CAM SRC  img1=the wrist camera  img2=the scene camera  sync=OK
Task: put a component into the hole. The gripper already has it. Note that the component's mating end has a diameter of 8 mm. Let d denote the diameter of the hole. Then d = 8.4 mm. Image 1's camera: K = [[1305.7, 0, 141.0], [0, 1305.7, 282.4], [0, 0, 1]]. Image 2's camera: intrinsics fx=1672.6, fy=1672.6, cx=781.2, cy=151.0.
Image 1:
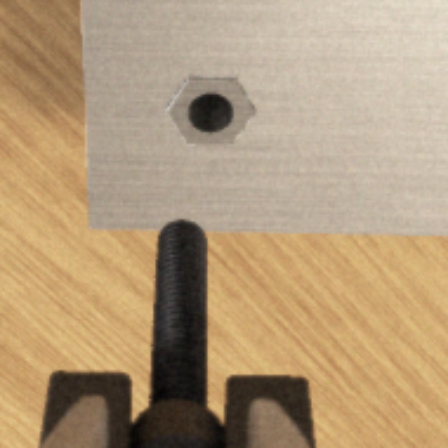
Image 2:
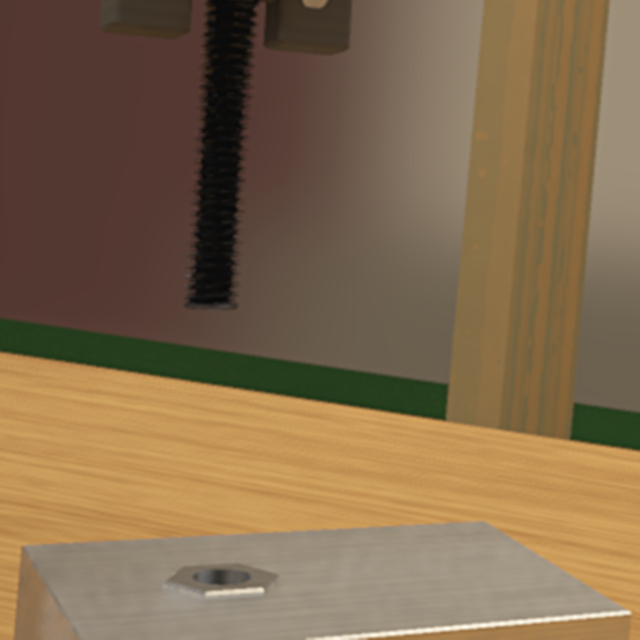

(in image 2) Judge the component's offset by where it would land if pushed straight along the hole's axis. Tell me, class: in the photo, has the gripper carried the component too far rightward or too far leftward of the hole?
It has carried it too far leftward.

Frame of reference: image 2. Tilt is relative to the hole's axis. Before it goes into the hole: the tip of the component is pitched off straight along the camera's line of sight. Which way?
Toward the lens

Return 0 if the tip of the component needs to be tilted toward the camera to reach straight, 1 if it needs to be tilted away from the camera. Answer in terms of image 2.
1
